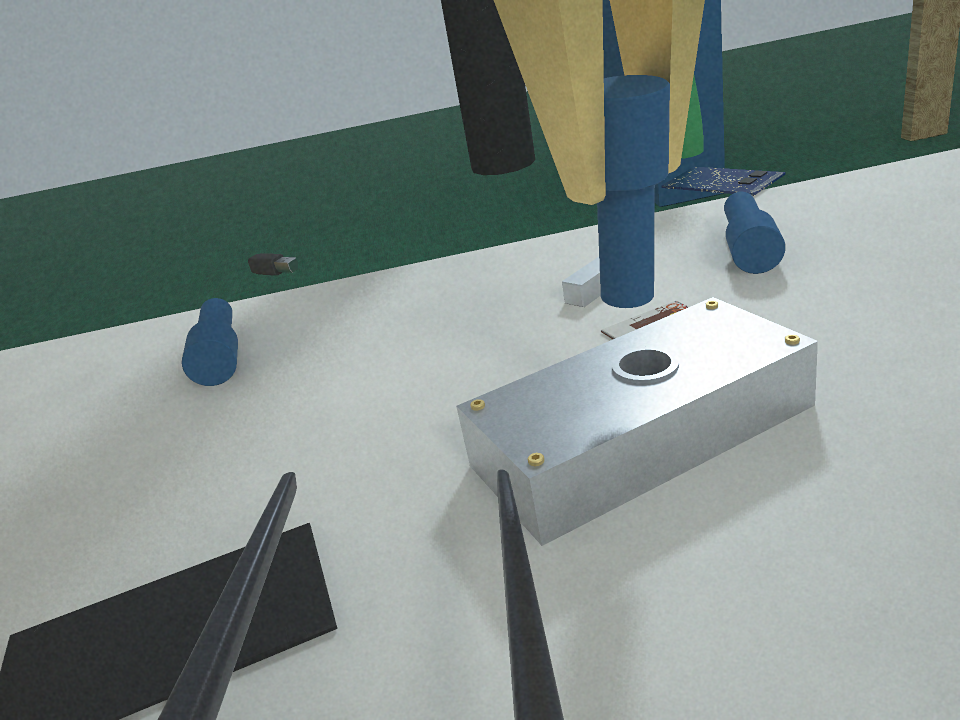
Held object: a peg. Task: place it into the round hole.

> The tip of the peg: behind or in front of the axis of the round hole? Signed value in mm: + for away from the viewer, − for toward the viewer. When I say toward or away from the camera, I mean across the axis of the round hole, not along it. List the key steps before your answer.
Tip at x=627, y=294, round hole at x=645, y=362
Gap along the axis ≈ 27.4 mm
Pushed straight in, it lands at x=634, y=370
Its miss has a component of 7.1 px toward the viewer
Scale that way ≈ 1.54 px/mm
Offset = 7.1 / 1.54 = 4.6 mm
=> -4.6
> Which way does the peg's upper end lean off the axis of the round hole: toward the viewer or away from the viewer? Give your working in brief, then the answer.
If it were straight, the peg would be seen about 65° from end-on
It's seen about 61° from end-on
Its upper end leans 65 - 61 = 4° toward the viewer, so its tip points away from the viewer
=> Toward
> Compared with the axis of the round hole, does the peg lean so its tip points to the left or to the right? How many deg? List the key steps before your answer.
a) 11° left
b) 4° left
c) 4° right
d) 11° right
Tip at x=627, y=294
50 mm back along its center line: x=624, y=135
If it were straight, that would be at x=612, y=133
The difference has a component of 11.9 px to the right
At about 3.69 px/mm, that's 11.9 / 3.69 = 3.2 mm
Its upper end leans asin(3.2 / 50) = 4° that way, so its tip points to the left
=> b
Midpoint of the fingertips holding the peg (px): x=625, y=185
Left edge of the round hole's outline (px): x=619, y=364
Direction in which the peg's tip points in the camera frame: [0.12, 0.83, 0.54]
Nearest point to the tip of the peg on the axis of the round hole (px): x=638, y=287
